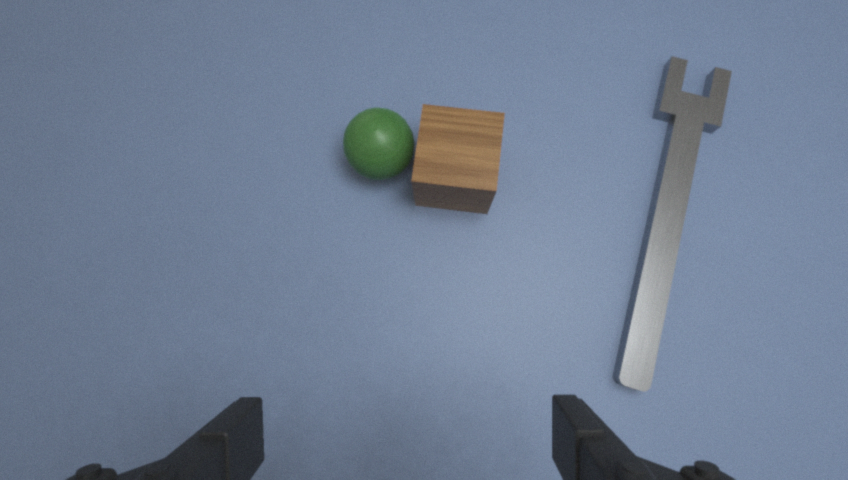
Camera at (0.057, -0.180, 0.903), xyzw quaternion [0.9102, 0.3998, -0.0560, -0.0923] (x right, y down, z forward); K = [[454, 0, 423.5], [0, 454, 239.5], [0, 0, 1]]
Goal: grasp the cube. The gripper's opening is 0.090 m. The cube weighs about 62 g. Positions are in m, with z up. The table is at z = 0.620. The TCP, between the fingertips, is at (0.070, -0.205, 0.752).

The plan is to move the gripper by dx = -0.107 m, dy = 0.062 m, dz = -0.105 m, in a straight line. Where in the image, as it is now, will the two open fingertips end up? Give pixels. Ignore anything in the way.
(301, 180) and (451, 176)

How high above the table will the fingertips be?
0.027 m

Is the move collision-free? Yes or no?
No
